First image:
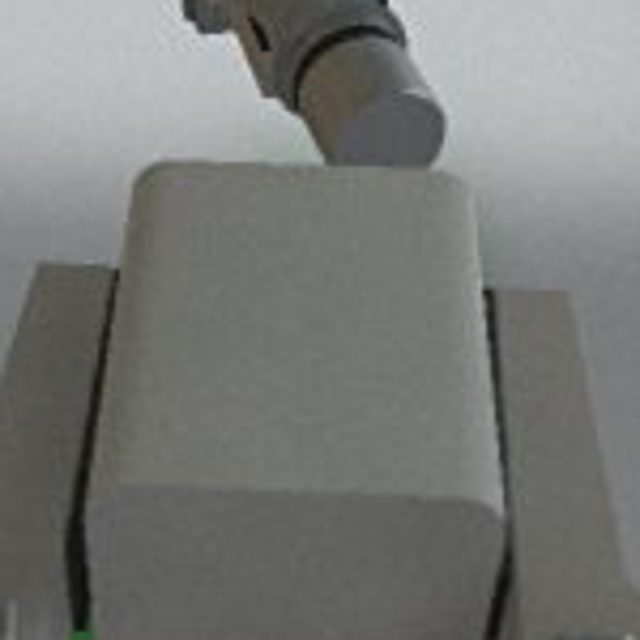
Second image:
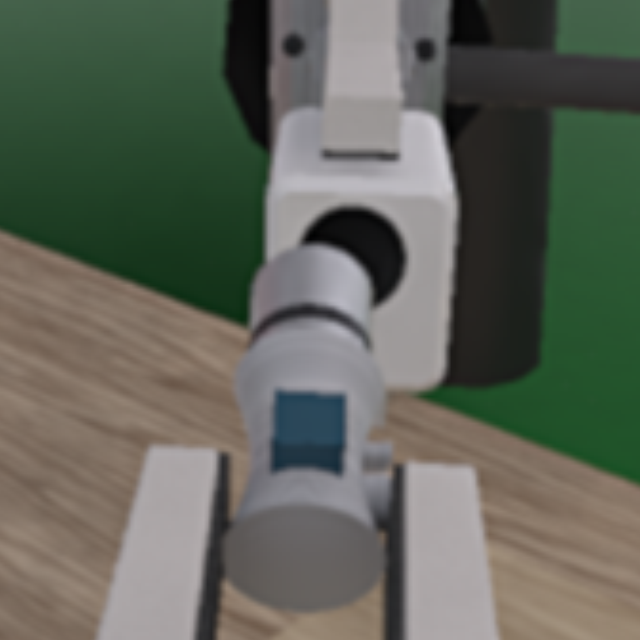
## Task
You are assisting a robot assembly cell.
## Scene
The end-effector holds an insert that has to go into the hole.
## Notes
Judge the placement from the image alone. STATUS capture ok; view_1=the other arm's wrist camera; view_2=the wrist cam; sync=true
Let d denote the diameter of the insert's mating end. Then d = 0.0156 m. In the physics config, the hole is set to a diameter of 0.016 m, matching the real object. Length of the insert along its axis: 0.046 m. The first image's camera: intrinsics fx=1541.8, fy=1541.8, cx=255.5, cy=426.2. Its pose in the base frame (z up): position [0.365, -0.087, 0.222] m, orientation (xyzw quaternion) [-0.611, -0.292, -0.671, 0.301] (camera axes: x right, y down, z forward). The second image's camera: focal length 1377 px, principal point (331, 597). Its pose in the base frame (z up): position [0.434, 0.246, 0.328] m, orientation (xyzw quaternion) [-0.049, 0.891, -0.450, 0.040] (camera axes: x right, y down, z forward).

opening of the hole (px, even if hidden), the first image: (345, 275)
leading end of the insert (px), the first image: (389, 145)
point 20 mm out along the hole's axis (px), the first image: (343, 161)
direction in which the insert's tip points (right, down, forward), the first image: [0.29, 0.70, -0.65]
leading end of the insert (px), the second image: (312, 292)
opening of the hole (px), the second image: (351, 260)
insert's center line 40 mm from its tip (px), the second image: (303, 519)
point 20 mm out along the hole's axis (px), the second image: (351, 307)
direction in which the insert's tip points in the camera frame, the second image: [0.02, -0.78, 0.63]
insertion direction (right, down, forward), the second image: [0.02, -0.53, 0.85]
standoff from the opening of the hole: 31 mm
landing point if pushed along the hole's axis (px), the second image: (318, 220)
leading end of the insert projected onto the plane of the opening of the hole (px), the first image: (396, 314)
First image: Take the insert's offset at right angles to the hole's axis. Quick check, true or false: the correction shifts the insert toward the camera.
True
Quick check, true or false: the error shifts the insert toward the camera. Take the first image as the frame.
False
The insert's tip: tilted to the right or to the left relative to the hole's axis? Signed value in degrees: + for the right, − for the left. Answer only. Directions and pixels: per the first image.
19
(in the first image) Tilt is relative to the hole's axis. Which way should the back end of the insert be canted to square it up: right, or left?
It should be canted right.
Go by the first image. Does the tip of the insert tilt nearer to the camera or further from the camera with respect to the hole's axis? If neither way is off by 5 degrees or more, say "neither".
neither
